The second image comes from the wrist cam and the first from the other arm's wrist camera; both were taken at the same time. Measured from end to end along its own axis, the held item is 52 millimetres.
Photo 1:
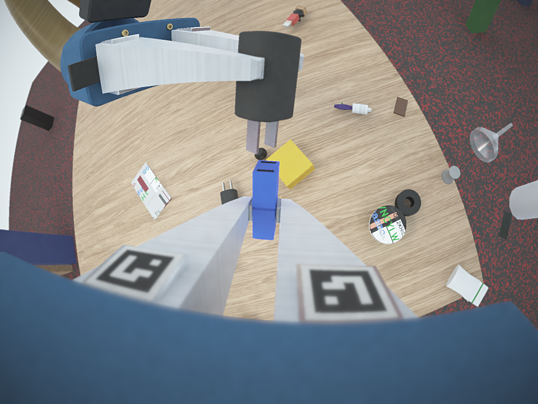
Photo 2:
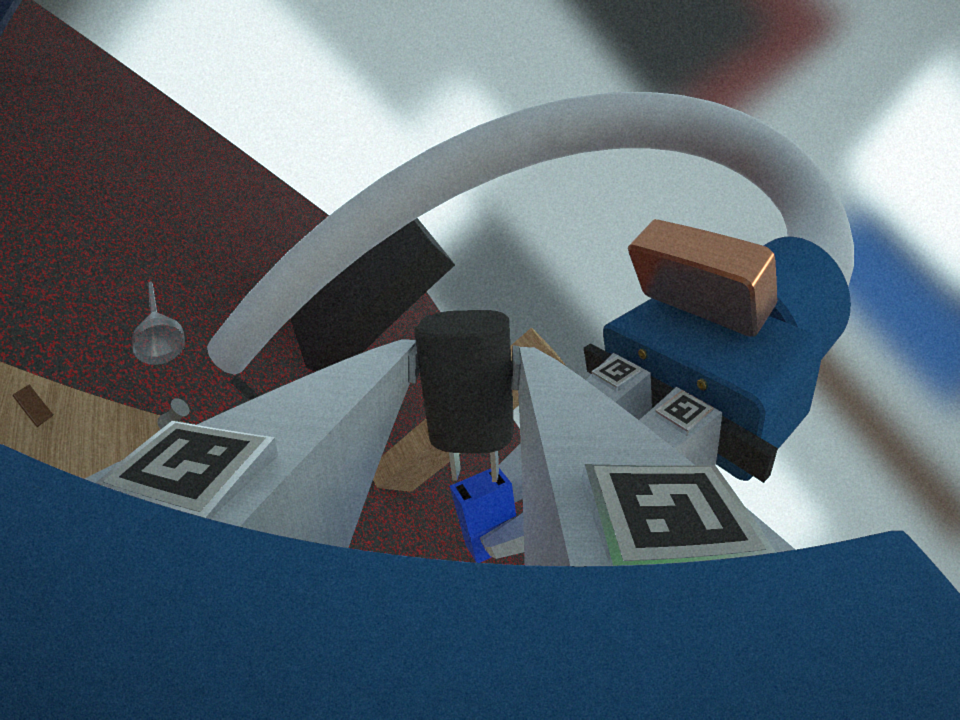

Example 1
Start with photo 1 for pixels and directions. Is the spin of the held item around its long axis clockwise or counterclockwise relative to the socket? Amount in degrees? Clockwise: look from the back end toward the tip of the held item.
Clockwise, 33.1°

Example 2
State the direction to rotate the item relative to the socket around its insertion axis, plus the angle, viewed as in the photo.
counterclockwise, 33.1°

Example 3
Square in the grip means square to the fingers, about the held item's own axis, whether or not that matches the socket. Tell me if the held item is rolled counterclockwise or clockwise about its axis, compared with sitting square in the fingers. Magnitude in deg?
Clockwise, 5.4°

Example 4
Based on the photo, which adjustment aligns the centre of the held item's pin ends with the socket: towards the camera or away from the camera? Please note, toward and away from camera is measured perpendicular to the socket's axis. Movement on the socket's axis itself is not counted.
Towards

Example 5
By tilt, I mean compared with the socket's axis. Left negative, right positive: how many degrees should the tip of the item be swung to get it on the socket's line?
2.9°

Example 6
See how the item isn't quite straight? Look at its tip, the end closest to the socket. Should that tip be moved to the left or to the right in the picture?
Right

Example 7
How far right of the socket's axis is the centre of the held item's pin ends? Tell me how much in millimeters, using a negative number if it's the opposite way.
-3

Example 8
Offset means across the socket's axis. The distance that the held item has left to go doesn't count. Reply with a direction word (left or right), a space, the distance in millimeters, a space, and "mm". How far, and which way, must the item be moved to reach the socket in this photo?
right 3 mm

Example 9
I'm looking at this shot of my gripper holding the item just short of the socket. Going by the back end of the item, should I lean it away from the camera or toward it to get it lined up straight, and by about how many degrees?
Away from the camera, 6.7°

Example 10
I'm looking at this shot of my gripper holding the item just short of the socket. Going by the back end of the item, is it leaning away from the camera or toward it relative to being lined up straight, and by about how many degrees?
Toward the camera, 6.7°

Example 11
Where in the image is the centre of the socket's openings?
(267, 166)

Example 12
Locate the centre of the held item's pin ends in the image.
(261, 149)

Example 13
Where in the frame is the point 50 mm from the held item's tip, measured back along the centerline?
(270, 39)

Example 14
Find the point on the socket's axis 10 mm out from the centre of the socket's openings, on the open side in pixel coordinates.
(267, 145)

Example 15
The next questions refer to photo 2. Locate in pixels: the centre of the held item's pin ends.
(476, 476)

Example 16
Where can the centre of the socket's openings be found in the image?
(480, 484)

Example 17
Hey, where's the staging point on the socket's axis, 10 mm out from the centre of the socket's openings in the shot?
(476, 463)

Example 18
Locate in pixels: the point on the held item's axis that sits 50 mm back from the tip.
(462, 327)

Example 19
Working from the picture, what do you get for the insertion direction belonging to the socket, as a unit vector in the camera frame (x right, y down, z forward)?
[0.14, 0.87, 0.48]

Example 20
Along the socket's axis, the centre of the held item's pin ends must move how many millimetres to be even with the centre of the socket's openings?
8 mm

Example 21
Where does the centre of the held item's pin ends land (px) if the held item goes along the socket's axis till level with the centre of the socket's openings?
(479, 492)

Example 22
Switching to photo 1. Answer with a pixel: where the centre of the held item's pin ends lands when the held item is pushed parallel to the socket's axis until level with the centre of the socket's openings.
(261, 164)

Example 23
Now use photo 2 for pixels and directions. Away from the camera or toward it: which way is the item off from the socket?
toward

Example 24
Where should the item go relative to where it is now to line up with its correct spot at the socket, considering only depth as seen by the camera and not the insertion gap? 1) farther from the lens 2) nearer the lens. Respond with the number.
1
